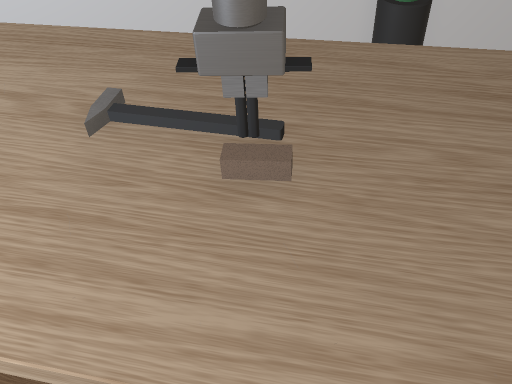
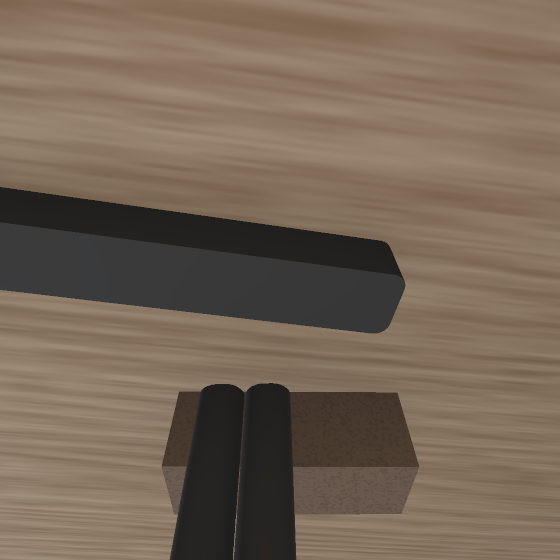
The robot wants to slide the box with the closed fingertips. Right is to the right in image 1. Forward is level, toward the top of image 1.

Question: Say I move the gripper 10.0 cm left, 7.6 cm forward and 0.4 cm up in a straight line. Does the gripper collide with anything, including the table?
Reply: No.
